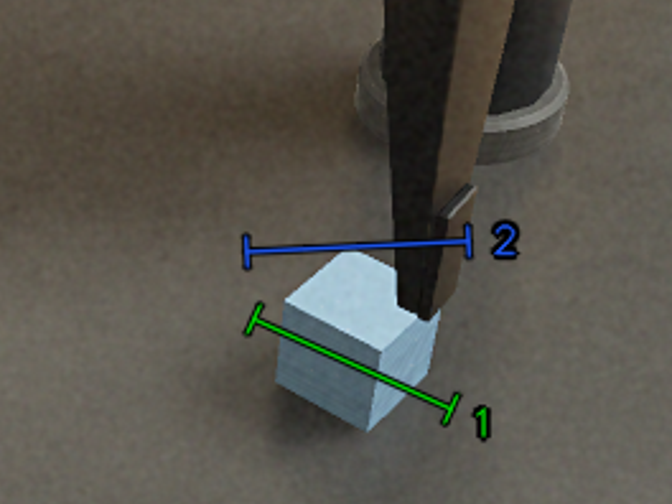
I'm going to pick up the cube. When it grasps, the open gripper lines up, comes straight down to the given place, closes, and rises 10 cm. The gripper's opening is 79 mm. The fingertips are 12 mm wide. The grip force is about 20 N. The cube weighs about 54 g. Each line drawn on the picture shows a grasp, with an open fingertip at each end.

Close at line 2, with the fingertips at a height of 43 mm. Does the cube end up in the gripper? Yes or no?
No
